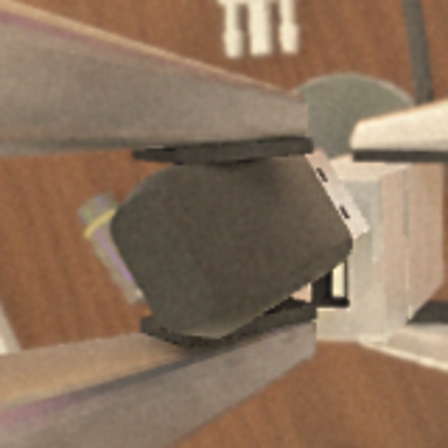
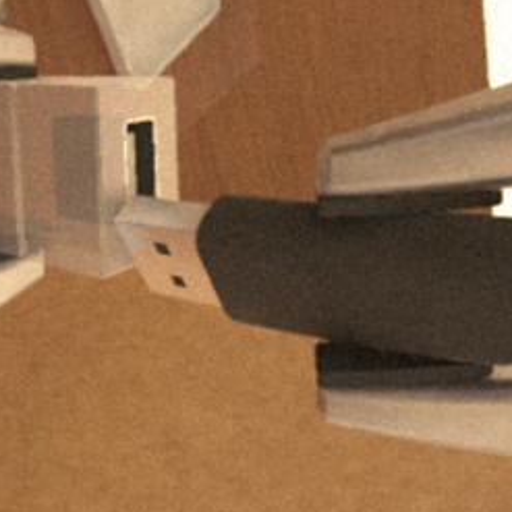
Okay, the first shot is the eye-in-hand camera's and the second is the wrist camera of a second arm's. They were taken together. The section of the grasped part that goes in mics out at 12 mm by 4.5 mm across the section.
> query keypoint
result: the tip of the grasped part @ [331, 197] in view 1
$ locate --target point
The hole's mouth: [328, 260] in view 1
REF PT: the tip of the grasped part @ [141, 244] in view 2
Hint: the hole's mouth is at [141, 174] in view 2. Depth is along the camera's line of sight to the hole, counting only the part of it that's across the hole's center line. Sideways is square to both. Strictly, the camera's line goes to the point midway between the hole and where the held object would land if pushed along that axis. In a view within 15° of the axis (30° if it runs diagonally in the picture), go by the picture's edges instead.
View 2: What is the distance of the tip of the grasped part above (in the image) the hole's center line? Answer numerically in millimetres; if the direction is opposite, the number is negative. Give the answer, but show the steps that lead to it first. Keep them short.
Leading end at [141, 244], hole at [141, 174]
Gap along the axis ≈ 0.2 mm
Pushed straight in, it lands at [140, 244]
Its miss has a component of 69.0 px down in the image
Scale that way ≈ 8.55 px/mm
Offset = 69.0 / 8.55 = 8.1 mm
Final answer: -8.1
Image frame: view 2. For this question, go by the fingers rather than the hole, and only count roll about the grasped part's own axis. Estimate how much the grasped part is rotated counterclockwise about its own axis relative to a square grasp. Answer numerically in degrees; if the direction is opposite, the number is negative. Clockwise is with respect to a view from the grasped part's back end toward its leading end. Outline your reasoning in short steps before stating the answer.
Across its leading end, its midline runs from [131, 257] to [151, 231]
Square in the fingers, that would run from [128, 248] to [153, 239]
So it's rolled about 31° counterclockwise
Final answer: +31
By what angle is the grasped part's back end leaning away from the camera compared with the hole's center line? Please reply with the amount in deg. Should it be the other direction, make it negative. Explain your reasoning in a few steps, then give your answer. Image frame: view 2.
Leading end at [141, 244]
30 mm back along its center line: [385, 281]
If it were straight, that would be at [385, 281]
The difference has a component of 0.2 px away from the camera
At about 3.67 px/mm, that's 0.2 / 3.67 = 0.1 mm
Its back end leans asin(0.1 / 30) = 0° that way
Final answer: 0
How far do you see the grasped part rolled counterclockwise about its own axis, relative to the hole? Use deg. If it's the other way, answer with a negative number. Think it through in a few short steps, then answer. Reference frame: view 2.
Across its leading end, its midline runs from [131, 257] to [151, 231]
Matched to the hole, that would run from [128, 248] to [153, 239]
So it's rolled about 31° counterclockwise
Final answer: +31
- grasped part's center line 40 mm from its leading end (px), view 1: [200, 248]
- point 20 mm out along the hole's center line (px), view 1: [275, 292]
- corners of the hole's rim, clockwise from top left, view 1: [308, 211], [346, 212], [349, 309], [311, 307]
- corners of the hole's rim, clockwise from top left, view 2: [124, 123], [153, 118], [157, 222], [129, 231]
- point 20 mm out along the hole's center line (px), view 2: [295, 189]
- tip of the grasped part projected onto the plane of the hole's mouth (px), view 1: [332, 197]
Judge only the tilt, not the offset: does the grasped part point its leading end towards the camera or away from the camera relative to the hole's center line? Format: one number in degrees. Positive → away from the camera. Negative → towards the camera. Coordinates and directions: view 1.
0
